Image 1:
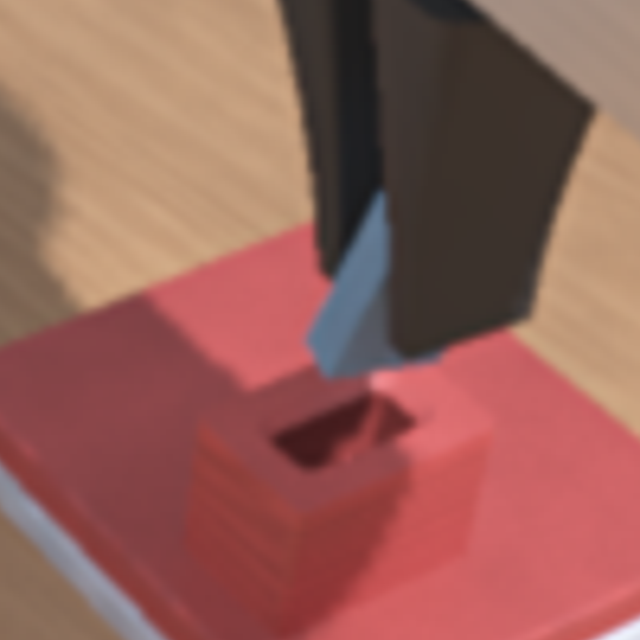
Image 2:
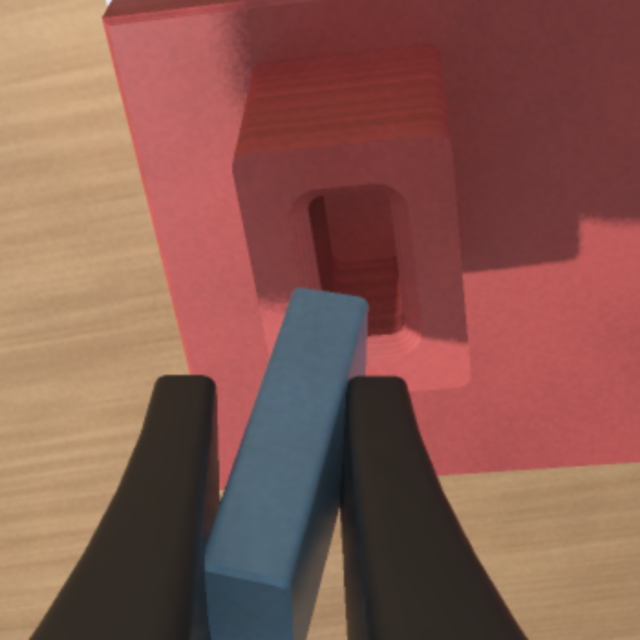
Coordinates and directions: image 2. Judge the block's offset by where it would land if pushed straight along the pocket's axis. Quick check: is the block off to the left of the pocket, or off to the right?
It's off to the left.
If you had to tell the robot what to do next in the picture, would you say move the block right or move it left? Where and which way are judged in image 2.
I'd say move it right.
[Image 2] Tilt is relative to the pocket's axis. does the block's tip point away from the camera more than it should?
no
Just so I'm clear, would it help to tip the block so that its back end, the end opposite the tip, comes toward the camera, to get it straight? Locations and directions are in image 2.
Yes
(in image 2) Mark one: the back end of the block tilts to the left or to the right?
left
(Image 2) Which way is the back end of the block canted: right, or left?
It's canted left.
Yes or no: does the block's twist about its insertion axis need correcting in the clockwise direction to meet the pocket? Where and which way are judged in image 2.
No
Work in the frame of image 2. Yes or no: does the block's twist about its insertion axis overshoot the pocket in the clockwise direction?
Yes
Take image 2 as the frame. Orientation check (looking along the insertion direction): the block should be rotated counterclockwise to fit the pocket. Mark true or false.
True
